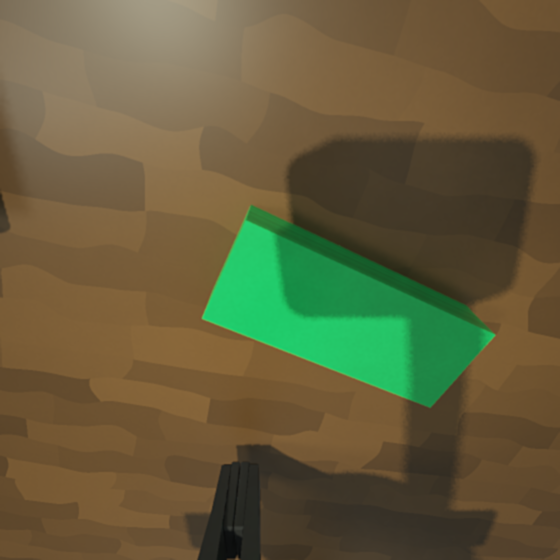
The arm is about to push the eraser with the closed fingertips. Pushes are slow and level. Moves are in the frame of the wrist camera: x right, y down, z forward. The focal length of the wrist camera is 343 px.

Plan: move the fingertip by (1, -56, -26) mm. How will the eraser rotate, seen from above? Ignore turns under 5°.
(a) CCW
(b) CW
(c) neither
b
